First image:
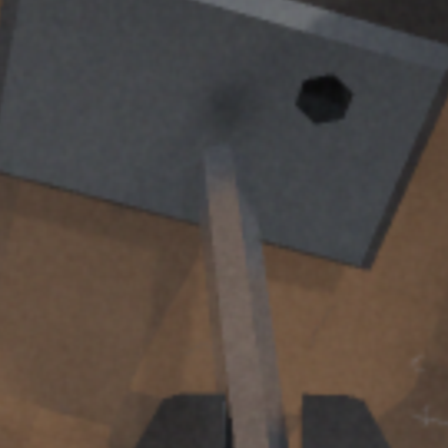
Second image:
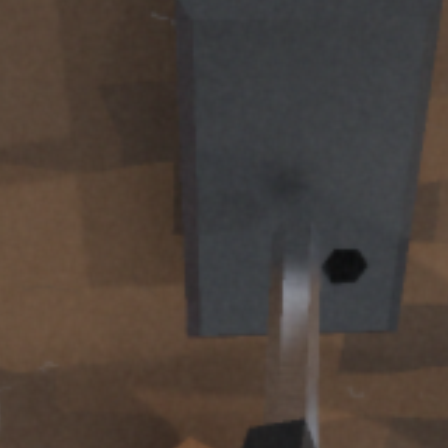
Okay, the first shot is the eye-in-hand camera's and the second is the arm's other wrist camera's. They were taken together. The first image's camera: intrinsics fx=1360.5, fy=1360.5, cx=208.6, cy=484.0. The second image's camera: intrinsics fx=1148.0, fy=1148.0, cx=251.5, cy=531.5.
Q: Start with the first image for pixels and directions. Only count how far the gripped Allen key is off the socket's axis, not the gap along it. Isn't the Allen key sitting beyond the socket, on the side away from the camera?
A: Yes

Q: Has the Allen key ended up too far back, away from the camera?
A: Yes

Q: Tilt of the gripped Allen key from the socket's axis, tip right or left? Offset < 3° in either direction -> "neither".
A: left

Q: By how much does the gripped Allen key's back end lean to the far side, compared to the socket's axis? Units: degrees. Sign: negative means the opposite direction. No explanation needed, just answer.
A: 8

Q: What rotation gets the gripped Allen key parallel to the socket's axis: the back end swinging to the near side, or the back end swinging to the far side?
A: near side

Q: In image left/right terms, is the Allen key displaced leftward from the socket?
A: Yes

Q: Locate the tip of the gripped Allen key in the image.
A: (221, 161)

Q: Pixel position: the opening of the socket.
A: (324, 99)

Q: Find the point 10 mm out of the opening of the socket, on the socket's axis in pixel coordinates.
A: (323, 155)

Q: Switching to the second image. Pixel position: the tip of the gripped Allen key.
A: (296, 233)

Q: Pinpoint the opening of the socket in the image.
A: (344, 266)

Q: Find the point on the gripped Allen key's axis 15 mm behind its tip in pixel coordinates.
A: (293, 333)

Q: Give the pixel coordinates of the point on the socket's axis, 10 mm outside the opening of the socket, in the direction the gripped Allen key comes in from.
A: (354, 318)

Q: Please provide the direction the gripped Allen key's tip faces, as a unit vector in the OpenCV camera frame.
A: [0.04, -0.85, 0.52]

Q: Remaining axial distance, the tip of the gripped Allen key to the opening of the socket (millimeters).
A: 4.9 mm

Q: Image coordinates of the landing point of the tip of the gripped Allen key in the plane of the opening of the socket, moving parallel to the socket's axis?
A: (292, 208)

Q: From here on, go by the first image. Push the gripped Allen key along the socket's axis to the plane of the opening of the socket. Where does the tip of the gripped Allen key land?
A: (224, 134)

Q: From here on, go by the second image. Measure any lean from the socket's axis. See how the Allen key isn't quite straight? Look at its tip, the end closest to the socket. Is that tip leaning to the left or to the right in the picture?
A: Right

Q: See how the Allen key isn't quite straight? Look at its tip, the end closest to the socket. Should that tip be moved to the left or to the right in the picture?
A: Left
